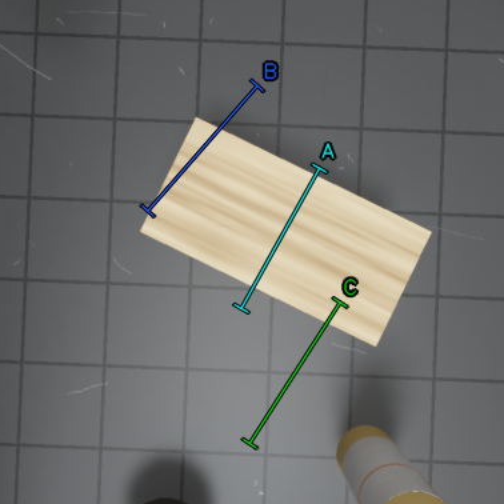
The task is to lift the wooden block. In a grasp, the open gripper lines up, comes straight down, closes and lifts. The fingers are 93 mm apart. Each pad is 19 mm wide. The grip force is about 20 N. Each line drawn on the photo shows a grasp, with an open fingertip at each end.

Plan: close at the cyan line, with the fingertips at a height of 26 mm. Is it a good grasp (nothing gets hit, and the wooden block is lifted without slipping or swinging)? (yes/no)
yes
